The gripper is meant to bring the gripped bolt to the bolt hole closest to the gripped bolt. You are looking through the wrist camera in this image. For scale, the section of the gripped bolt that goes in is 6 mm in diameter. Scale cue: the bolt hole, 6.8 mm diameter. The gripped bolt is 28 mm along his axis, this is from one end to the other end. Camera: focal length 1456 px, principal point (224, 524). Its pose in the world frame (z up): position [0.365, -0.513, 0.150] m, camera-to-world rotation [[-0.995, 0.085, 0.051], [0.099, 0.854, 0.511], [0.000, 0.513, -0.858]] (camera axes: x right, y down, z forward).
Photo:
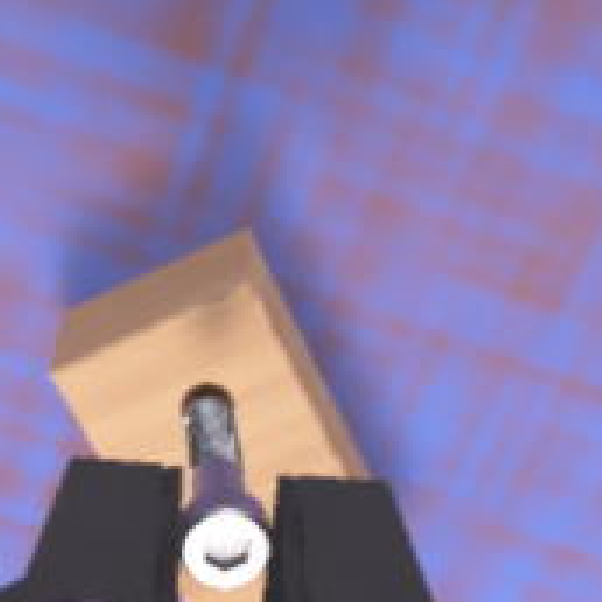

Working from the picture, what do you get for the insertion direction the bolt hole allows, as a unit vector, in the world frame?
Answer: [0.00, 0.00, -1.00]

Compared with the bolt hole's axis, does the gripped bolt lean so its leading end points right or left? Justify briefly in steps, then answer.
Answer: Leading end at (210, 419)
20 mm back along its center line: (221, 509)
If it were straight, that would be at (208, 507)
The difference has a component of 12.7 px right
At about 9.71 px/mm, that's 12.7 / 9.71 = 1.3 mm
Its back end leans asin(1.3 / 20) = 4° that way, so its leading end points left
Answer: left

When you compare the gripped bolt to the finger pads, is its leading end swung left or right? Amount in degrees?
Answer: 4° left

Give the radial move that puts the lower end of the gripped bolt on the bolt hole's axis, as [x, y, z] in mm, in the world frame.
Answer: [0.8, 4.0, 0.0]

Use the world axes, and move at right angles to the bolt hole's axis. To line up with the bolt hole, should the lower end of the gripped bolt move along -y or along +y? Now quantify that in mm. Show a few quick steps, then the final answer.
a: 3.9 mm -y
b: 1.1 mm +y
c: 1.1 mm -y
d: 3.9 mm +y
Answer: Move right ≈ -0.3 mm, along [-0.99, 0.12, 0.00]
Move to the far side ≈ 4.0 mm, along [0.12, 0.99, 0.00]
y: -0.3 × 0.12 + 4.0 × 0.99 = 3.9 mm
Answer: d

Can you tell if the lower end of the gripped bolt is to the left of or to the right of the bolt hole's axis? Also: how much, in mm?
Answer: 0.3 mm right

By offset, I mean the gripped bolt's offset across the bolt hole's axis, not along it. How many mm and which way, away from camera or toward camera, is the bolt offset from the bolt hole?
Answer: 4.0 mm toward the camera.

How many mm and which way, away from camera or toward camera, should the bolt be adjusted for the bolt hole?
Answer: 4.0 mm away from the camera.
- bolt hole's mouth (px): (207, 407)
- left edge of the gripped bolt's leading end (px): (185, 419)
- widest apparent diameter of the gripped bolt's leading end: 50 px
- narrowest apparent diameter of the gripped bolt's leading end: 45 px
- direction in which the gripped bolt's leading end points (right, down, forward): [-0.07, -0.52, 0.85]
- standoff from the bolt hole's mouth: 11.3 mm
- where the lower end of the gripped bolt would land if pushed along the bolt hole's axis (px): (211, 377)
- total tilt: 4°
